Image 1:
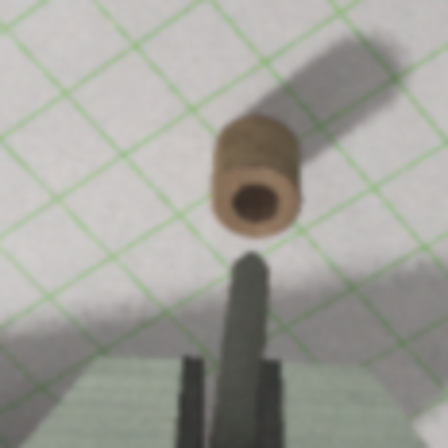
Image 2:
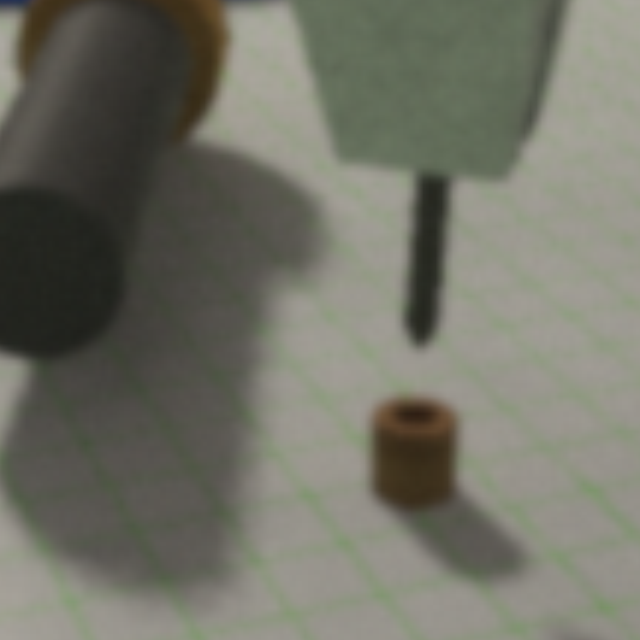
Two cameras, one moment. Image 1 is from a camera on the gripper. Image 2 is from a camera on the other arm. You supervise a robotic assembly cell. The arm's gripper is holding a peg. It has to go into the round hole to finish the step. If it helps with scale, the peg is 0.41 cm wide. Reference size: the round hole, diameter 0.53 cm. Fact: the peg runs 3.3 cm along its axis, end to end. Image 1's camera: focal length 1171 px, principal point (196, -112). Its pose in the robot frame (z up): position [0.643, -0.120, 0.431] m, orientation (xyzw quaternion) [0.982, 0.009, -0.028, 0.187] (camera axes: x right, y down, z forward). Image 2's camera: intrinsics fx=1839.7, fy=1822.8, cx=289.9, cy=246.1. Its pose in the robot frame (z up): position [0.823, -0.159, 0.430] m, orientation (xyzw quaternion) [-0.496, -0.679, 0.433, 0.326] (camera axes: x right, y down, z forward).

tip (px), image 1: (252, 256)
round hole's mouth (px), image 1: (255, 203)
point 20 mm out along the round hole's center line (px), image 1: (253, 336)
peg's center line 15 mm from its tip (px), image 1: (241, 363)
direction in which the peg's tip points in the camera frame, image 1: [0.11, -0.34, 0.93]
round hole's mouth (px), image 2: (415, 415)
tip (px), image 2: (419, 346)
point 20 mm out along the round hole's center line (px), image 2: (423, 257)
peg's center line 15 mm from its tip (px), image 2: (430, 222)
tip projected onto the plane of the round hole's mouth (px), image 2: (416, 414)
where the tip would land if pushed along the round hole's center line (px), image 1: (253, 203)
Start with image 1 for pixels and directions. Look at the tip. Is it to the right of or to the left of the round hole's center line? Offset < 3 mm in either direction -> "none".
none
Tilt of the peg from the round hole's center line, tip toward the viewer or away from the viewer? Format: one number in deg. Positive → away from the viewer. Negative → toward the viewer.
1
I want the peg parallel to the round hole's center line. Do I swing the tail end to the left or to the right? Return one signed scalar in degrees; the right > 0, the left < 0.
3
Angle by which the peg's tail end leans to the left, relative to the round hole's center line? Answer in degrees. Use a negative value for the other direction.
3
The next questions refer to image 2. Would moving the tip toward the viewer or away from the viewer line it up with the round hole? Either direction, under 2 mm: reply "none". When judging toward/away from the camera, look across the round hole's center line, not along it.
none
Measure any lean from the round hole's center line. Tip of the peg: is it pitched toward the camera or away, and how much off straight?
Toward, 3°
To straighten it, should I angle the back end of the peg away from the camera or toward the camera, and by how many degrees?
Toward the camera, 3 degrees
